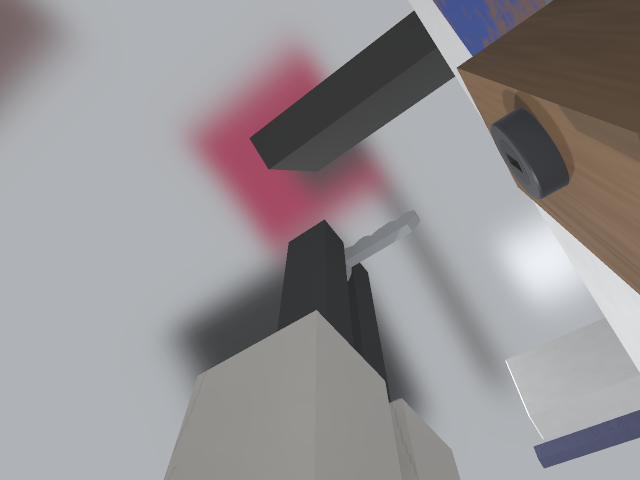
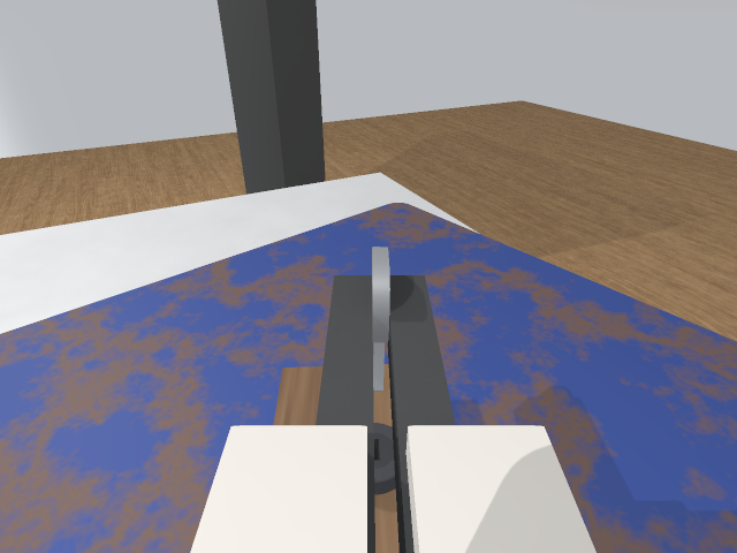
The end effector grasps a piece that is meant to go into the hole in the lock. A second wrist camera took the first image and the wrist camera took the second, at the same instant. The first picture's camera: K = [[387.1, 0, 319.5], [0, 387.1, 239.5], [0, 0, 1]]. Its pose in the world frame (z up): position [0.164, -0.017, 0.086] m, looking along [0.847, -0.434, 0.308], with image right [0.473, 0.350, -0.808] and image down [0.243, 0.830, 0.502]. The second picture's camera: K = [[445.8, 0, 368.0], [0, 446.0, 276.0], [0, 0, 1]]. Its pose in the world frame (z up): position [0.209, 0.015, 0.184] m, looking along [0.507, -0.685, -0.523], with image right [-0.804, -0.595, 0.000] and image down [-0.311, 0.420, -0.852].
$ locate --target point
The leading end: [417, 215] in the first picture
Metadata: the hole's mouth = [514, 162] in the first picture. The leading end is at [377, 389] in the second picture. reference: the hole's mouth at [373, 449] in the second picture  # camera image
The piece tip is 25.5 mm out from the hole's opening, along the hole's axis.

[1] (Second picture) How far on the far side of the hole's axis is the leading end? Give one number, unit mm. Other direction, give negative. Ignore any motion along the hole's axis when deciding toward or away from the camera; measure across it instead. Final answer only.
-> 0.1
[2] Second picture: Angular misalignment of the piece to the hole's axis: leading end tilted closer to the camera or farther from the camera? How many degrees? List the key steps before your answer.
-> If it were straight, the piece would be seen about 44° from end-on
It's seen about 43° from end-on
Its back end leans 44 - 43 = 1° closer to the camera, so its leading end points farther from the camera
=> farther, 1 degree
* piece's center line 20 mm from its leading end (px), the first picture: [352, 254]
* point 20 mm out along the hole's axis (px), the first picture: [438, 206]
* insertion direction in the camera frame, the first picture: [0.81, -0.50, -0.31]
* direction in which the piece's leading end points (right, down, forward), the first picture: [0.81, -0.51, -0.29]
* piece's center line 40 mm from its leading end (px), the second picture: [380, 264]
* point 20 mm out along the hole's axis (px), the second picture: [374, 403]
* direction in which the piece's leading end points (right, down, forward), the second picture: [0.00, 0.84, 0.54]
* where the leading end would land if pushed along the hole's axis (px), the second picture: [376, 449]
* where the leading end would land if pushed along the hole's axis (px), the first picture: [512, 159]
